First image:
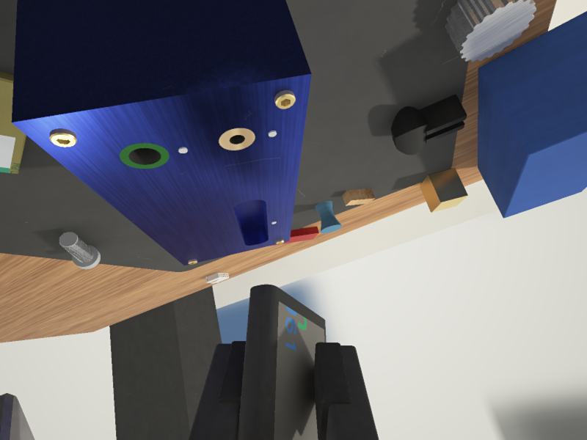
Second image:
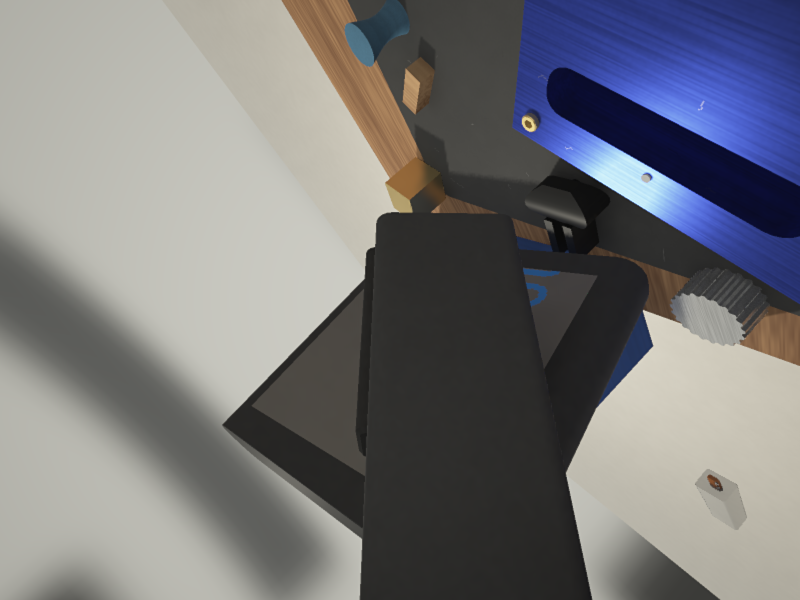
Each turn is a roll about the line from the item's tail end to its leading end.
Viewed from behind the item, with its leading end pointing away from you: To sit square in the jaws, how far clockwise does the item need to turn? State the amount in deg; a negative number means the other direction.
28
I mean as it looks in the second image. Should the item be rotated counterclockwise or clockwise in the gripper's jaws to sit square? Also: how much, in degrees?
Clockwise, 28 degrees
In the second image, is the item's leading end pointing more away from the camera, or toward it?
Away
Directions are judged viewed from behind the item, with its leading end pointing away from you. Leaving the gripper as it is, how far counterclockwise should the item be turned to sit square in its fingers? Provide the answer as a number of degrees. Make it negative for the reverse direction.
-28
